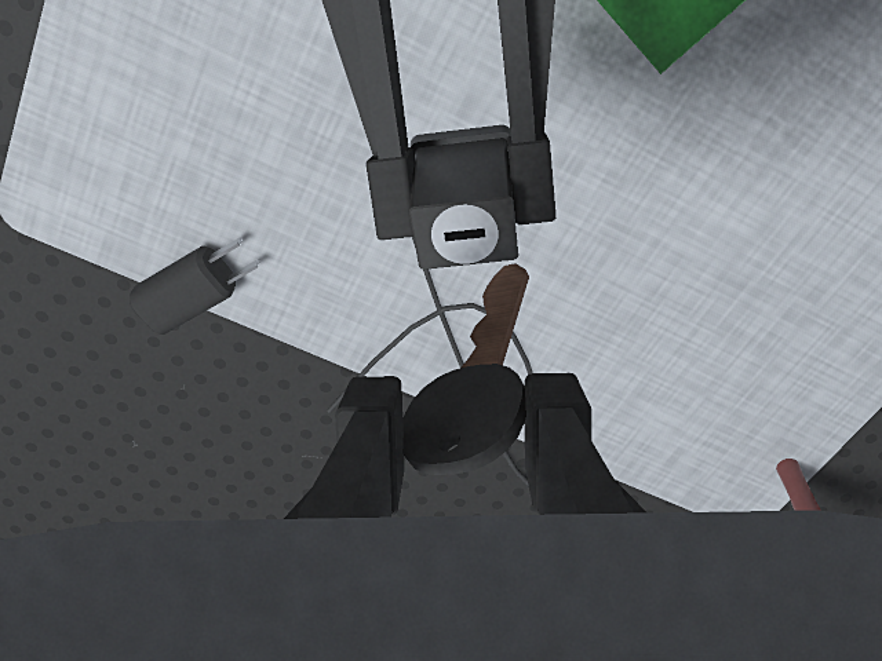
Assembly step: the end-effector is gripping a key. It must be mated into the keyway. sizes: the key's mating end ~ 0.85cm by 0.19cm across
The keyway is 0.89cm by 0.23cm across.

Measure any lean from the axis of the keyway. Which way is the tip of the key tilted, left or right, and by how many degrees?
Right, 15 degrees
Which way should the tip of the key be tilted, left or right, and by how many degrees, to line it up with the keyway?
Left, 15 degrees
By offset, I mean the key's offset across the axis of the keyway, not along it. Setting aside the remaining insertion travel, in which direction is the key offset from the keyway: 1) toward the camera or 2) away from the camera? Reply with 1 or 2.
2
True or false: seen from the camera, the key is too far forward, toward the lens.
False
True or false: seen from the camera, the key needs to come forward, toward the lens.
True
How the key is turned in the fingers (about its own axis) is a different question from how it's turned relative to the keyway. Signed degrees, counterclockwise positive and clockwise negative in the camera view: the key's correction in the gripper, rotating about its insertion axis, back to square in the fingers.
-24°
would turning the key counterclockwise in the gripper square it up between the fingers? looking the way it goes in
no
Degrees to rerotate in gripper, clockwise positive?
+24°
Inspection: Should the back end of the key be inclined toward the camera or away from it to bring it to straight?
The back end should be inclined 8° toward the camera.
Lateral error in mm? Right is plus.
10 mm
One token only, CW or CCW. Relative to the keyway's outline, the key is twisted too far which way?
CCW
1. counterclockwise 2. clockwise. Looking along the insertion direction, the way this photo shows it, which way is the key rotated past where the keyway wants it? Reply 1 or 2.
1
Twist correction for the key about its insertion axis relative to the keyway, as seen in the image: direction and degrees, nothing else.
clockwise 17°
